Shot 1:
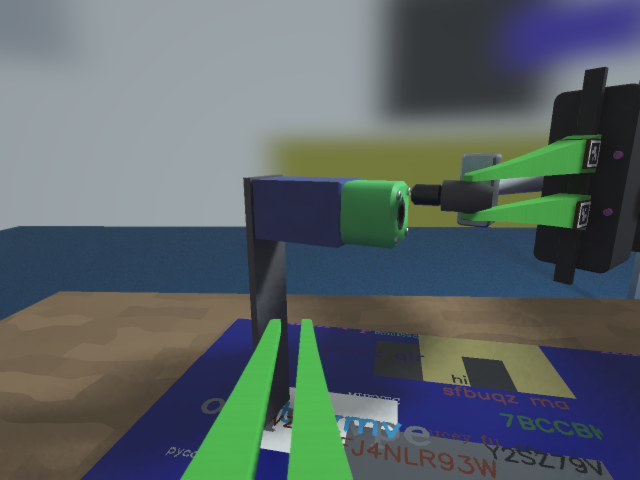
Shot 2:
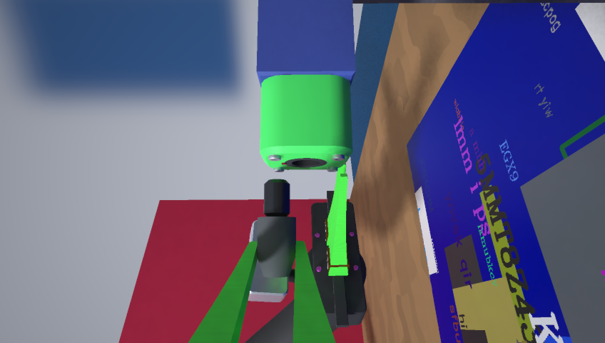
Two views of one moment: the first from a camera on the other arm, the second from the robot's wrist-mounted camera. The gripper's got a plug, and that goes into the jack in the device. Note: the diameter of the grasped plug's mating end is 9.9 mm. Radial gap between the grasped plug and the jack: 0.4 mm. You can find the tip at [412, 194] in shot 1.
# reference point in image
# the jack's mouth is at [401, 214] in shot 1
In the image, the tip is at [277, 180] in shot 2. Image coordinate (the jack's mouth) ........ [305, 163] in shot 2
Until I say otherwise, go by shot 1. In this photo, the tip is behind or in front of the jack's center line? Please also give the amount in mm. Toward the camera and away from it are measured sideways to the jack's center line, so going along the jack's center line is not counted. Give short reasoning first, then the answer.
Shot 1: tip at [412, 194], jack at [401, 214]
Shot 2: tip at [277, 180], jack at [305, 163]
Let g be the gap along the axis, d the offset away from shot 1's camera, and s the offset downward in shot 1
s ≈ -10.2 mm
In shot 1 it looks 4.4 mm out along the axis: 0.97 g + 0.23 d + 0.01 s = 4.4
In shot 2 it looks 6.6 mm out along the axis: 0.98 g - 0.22 d + 0.03 s = 6.6
Solving: g = 5.9 mm, d = -5.2 mm
Answer: in front, 5.2 mm
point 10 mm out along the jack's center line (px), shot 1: [421, 216]
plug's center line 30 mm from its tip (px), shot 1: [480, 197]
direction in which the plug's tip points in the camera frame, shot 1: [-0.89, -0.10, 0.44]
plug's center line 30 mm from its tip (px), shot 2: [276, 261]
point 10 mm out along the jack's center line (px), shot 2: [306, 189]
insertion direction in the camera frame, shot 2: [-0.01, -0.98, 0.19]
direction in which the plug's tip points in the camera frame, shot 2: [-0.01, -0.98, 0.19]
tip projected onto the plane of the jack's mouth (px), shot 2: [277, 165]
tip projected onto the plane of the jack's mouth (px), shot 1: [400, 193]
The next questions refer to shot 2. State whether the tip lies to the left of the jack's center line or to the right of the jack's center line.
left
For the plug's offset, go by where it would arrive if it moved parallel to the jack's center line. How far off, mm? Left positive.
10.8 mm
